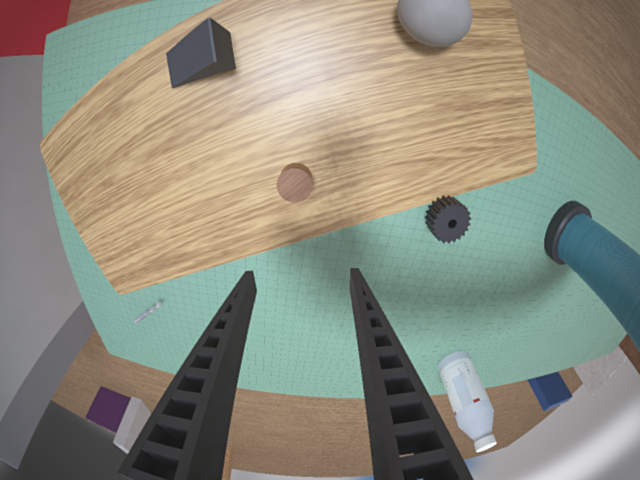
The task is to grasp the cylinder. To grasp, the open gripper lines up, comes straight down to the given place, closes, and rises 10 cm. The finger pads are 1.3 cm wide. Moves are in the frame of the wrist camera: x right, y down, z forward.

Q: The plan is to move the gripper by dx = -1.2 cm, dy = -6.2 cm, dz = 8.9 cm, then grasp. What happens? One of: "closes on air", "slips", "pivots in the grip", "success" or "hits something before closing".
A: success

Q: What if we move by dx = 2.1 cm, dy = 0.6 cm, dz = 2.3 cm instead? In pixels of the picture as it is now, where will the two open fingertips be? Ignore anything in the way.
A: (298, 285) and (379, 282)

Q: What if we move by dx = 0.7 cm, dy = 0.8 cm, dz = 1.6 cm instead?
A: (274, 290) and (359, 287)

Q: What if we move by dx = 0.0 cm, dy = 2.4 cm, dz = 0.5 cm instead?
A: (258, 322) and (348, 320)

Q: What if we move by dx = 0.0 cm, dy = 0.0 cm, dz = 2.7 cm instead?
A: (265, 274) and (345, 272)
